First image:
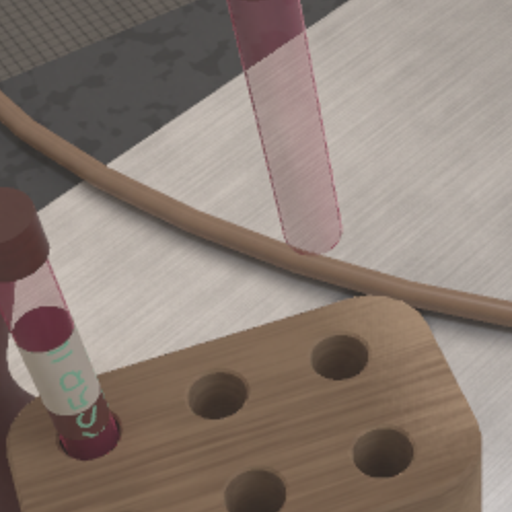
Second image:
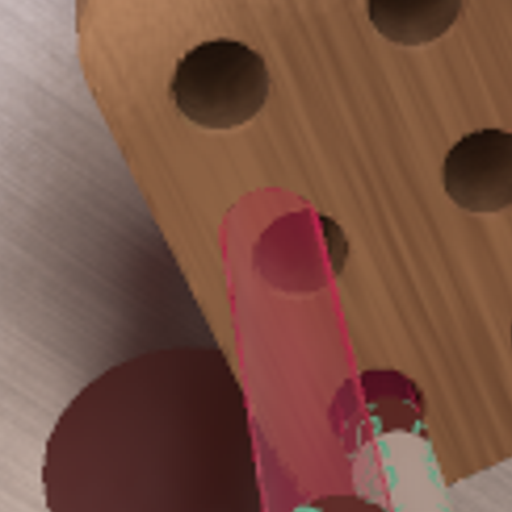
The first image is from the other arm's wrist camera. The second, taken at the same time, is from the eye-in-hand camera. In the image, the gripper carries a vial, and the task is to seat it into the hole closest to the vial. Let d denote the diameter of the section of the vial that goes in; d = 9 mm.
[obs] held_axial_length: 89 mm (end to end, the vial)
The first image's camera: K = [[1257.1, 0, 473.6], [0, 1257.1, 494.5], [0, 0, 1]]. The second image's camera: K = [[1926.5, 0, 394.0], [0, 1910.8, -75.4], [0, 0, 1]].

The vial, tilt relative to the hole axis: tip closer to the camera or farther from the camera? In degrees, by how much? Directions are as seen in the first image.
Closer, 1 deg

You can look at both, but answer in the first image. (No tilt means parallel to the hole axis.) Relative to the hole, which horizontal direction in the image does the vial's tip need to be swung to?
Left

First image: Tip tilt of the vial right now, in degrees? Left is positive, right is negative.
-3°

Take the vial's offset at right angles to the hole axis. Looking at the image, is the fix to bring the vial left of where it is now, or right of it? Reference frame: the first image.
The fix is to bring it right.

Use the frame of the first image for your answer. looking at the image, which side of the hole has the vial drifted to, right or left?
left
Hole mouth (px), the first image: [339, 355]
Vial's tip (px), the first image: [314, 236]
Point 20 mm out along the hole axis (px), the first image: [327, 275]
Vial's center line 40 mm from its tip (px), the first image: [265, 7]
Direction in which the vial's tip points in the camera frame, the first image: [0.05, 0.55, 0.83]
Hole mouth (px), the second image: [221, 87]
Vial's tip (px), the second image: [269, 227]
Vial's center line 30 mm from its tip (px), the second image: [310, 426]
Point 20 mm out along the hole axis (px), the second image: [240, 169]
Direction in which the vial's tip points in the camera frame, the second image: [-0.16, -0.36, 0.92]
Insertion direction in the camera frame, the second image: [-0.17, -0.31, 0.94]
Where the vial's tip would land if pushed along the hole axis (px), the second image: [237, 94]
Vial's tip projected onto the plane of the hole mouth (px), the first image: [333, 362]
